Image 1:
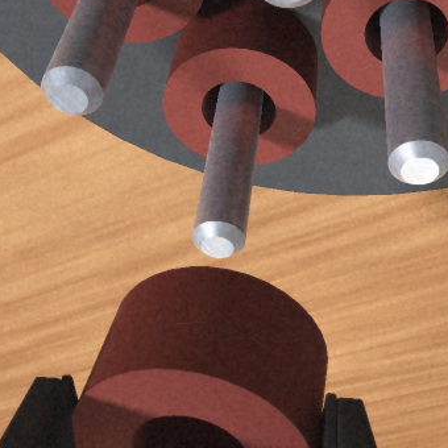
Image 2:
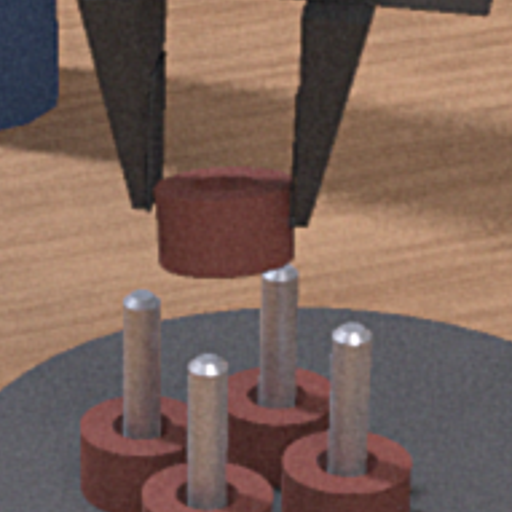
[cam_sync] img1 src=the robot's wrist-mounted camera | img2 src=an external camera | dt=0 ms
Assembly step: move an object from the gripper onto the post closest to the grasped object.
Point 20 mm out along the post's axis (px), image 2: [209, 265]
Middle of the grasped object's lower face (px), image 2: [226, 260]
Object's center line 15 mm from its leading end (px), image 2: [223, 183]
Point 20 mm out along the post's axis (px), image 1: [198, 372]
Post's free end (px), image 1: [217, 247]
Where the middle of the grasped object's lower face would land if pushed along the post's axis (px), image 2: [225, 349]
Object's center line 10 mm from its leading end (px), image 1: [201, 416]

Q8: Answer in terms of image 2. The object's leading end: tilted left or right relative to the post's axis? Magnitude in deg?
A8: Right, 4 degrees

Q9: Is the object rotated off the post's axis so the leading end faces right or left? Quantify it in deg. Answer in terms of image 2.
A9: Right, 4 degrees

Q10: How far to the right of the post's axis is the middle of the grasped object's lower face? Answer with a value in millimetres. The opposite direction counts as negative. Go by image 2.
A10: 3.3

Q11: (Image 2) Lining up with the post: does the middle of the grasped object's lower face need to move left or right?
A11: Left
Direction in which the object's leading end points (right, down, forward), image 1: [0.17, -0.53, 0.83]
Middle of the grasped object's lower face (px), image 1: [219, 347]
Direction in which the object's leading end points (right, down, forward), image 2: [0.08, 0.94, 0.35]
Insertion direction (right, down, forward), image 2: [0.03, 0.86, 0.51]
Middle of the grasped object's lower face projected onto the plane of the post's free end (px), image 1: [236, 227]

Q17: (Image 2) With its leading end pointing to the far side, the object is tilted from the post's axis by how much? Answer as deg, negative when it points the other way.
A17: -10

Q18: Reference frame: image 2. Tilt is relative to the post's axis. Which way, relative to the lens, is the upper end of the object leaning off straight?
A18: Away from the lens

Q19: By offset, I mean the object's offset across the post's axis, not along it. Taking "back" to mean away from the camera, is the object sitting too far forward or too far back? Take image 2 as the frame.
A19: too far back

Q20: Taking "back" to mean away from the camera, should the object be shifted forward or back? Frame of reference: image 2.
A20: forward
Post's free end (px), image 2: [208, 359]

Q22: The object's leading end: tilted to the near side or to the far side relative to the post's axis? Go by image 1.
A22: Far side

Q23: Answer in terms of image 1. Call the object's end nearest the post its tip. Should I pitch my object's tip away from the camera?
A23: No.

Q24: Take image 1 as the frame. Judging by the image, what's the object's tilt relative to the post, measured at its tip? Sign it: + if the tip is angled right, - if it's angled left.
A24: 6°
